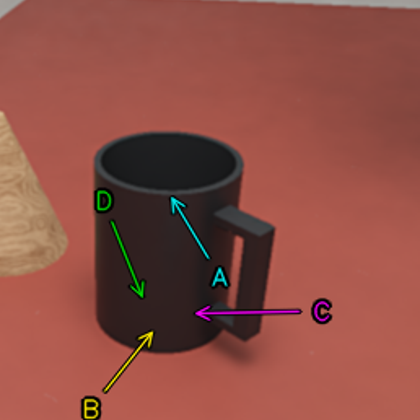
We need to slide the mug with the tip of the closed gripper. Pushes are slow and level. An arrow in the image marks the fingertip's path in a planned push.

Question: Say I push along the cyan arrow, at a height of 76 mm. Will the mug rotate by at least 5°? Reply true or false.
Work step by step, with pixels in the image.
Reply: The push goes from (208, 258) to (172, 198).
In the image, it goes mostly up.
The center of mass is at (171, 256). Projected to the push's height, it's at (174, 199).
The push's line passes through the center of mass.
Pushing up, through the center of mass, slides it with almost no turn.
Answer: false
